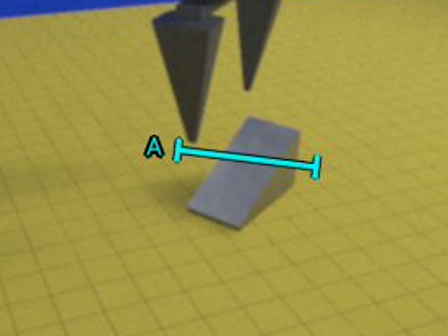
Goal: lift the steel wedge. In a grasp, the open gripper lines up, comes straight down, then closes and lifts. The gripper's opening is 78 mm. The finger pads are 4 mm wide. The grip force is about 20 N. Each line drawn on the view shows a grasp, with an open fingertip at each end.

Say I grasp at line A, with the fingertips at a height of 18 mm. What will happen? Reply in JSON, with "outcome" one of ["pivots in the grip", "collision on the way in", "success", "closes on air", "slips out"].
{"outcome": "success"}
